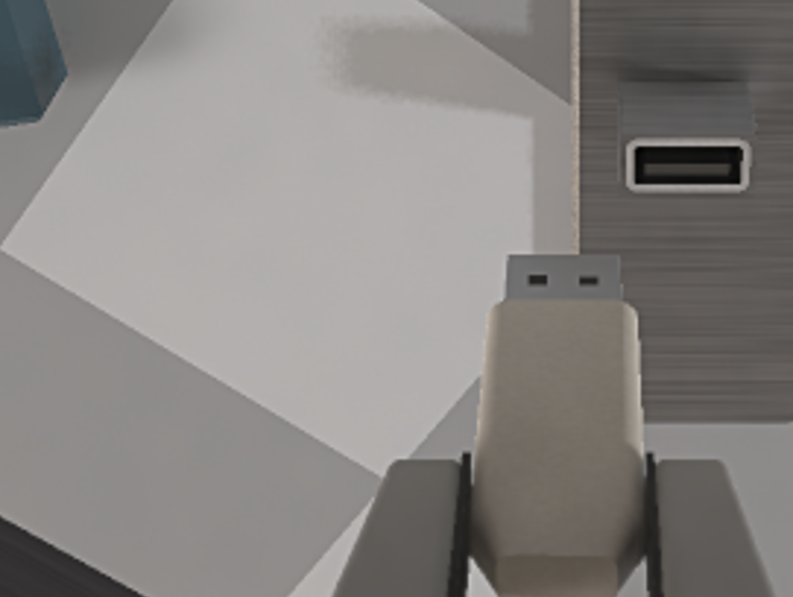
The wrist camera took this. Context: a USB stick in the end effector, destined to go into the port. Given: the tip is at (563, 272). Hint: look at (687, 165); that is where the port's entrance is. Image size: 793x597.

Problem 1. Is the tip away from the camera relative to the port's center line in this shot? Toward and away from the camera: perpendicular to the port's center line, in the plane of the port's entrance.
yes
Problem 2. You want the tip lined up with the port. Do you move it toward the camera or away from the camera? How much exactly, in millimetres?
toward, 3.5 mm
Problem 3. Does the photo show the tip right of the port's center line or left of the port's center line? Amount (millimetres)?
left, 14.1 mm
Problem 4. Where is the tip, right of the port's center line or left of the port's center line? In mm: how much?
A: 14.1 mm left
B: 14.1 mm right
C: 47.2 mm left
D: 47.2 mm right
A
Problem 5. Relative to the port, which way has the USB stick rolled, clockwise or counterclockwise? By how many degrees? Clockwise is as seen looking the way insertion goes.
0°
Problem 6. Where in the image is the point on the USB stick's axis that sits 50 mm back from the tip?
(556, 567)
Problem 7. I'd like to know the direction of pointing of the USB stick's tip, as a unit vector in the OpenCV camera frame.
[0.00, -0.46, 0.89]
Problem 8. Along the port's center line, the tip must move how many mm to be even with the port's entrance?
17.1 mm
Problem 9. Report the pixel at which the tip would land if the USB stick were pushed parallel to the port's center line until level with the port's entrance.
(565, 198)
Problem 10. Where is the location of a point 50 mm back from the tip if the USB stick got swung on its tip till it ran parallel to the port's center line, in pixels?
(557, 568)
